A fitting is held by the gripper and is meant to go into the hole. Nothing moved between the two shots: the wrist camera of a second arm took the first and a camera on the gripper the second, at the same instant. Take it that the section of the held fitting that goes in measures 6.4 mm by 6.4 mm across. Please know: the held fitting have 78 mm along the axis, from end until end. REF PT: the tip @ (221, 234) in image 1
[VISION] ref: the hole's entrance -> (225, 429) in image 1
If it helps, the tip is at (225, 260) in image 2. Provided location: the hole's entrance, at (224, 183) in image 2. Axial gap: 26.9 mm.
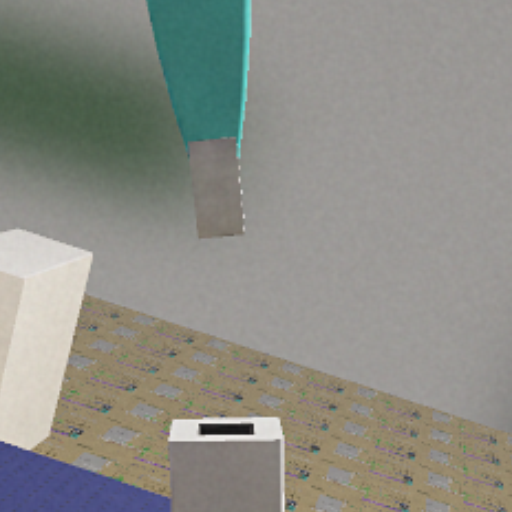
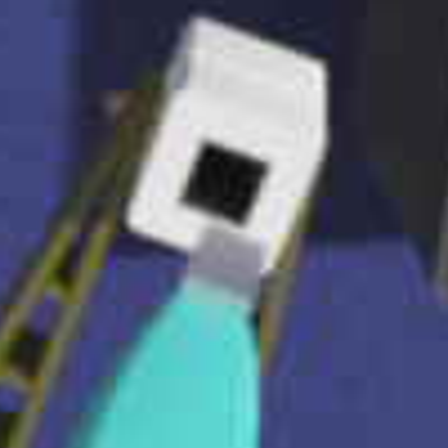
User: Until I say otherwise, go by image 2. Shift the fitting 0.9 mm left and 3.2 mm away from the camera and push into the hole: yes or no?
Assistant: No. Swing the fitting's rear end 5 degrees right and 2 degrees toward the camera, pivoting on its tip. Then make that move, and guide it straight in.
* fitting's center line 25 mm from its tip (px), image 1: (202, 40)
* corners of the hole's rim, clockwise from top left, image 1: (200, 424), (250, 423), (252, 433), (200, 434)
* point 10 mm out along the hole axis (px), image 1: (224, 359)
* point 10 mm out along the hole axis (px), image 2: (220, 221)
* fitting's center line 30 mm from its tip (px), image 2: (177, 412)
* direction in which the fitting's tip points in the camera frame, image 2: [0.19, -0.58, 0.79]
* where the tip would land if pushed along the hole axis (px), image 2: (236, 155)
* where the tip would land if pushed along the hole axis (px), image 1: (226, 424)

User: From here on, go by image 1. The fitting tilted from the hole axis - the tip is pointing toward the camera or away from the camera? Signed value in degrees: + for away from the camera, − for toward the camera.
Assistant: 4

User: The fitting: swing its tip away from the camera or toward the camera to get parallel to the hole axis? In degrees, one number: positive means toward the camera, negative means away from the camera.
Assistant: 4
